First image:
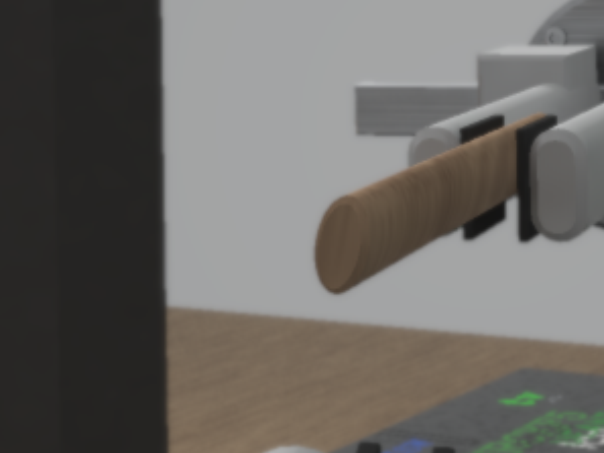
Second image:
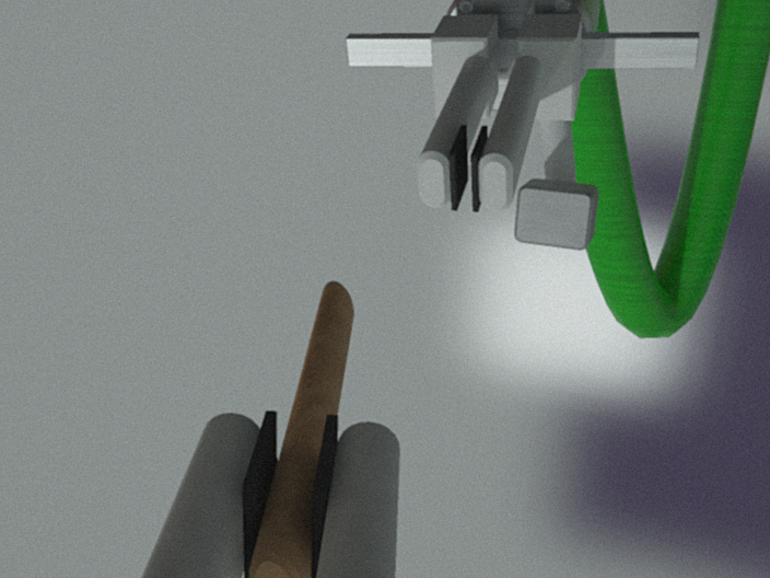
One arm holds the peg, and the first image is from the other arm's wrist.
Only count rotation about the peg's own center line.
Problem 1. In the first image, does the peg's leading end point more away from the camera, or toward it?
toward
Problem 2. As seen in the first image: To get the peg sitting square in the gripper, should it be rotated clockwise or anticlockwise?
anticlockwise
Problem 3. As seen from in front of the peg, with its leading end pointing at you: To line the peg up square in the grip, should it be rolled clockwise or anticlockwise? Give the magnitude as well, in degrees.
anticlockwise, 13.4 degrees
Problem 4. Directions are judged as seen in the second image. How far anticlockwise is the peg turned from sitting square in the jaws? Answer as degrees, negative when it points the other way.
+13.4
